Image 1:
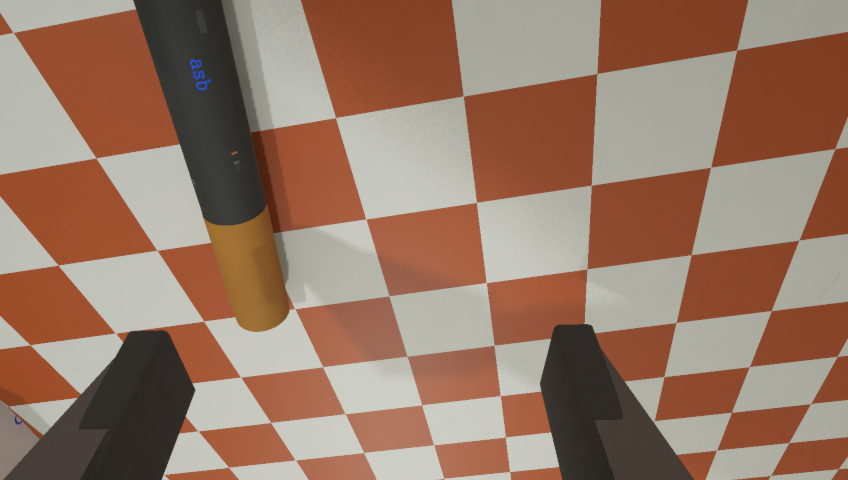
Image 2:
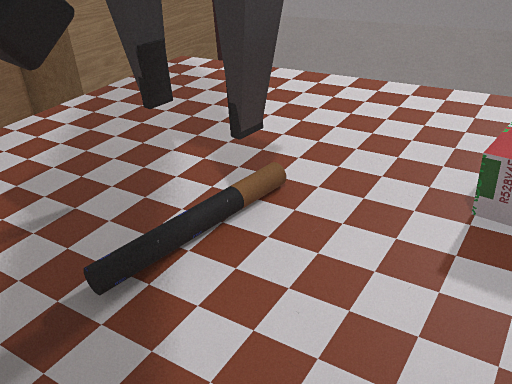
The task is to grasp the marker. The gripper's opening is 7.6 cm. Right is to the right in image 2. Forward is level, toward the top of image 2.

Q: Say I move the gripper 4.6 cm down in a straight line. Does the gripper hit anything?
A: Yes.
